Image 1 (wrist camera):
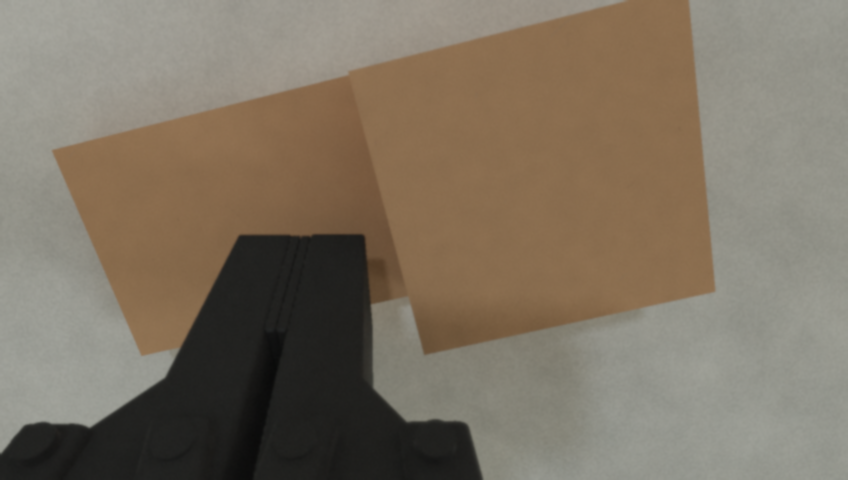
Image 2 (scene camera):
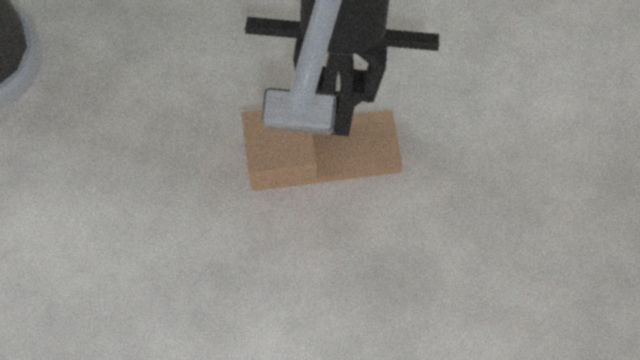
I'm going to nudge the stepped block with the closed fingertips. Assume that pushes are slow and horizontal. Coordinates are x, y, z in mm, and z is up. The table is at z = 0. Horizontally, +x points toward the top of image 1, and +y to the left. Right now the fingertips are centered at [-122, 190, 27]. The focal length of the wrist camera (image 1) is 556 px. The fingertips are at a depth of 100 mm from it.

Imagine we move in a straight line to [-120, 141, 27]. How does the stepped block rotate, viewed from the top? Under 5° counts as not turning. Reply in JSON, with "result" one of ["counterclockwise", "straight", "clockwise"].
{"result": "counterclockwise"}

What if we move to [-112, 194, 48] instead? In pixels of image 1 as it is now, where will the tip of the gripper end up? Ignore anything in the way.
[241, 277]
